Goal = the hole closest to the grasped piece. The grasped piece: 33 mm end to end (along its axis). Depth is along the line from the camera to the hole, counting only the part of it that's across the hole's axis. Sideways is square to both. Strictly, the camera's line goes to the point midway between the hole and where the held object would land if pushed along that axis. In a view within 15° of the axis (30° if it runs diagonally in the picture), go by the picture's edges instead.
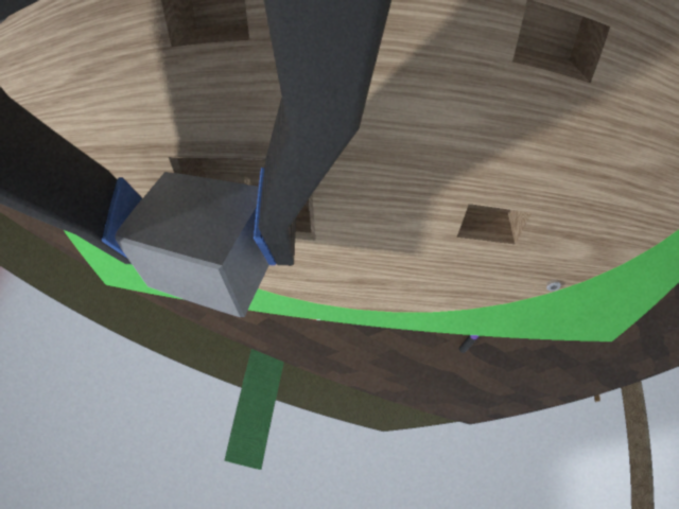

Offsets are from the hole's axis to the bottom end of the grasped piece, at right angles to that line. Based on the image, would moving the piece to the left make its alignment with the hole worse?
Yes

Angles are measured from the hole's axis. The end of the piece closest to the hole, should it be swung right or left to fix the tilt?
It should be swung left.

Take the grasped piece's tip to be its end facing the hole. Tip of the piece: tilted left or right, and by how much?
Right by 7°

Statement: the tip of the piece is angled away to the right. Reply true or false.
true

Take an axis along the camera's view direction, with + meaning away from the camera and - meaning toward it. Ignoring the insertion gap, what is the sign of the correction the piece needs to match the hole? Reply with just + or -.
-
